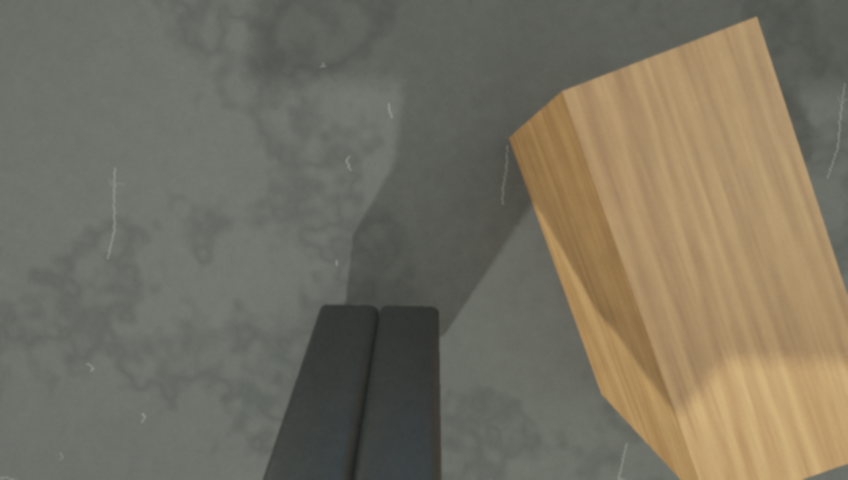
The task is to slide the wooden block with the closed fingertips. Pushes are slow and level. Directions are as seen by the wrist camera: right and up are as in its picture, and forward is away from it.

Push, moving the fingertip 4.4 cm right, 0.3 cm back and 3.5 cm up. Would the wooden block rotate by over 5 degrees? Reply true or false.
true
